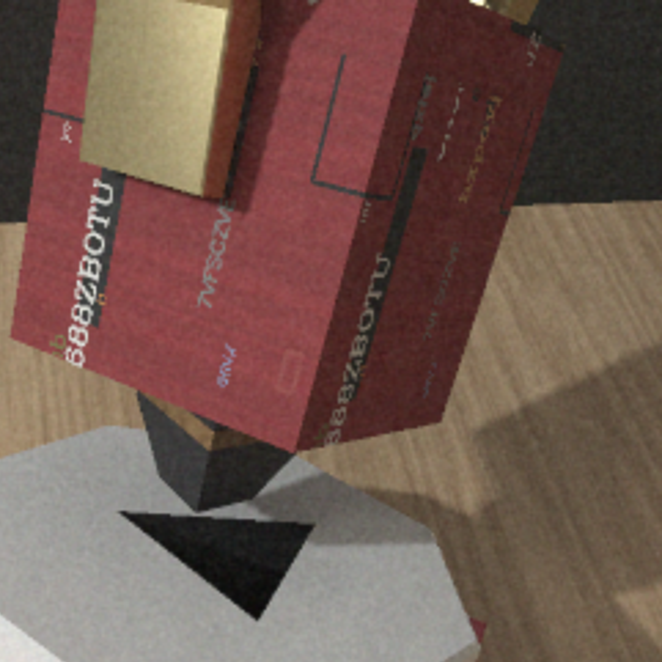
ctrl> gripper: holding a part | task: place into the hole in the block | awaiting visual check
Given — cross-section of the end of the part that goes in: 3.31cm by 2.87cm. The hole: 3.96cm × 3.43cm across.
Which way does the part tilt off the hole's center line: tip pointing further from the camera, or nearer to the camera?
nearer
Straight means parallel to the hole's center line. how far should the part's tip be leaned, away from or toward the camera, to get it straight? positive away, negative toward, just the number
+10°
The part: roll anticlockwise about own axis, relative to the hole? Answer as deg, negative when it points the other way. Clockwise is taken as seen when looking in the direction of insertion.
-19
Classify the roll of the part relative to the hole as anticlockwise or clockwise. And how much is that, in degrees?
clockwise, 19°
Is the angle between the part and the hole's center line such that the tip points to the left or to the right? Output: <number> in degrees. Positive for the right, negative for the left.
-1
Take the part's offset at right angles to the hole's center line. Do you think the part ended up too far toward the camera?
No
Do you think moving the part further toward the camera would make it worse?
No
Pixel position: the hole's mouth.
x=230, y=549
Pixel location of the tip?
x=202, y=496
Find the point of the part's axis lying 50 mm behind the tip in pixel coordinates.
x=272, y=205
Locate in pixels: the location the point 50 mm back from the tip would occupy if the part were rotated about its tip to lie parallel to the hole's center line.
x=263, y=213
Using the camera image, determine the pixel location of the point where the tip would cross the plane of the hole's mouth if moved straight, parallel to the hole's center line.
x=194, y=534
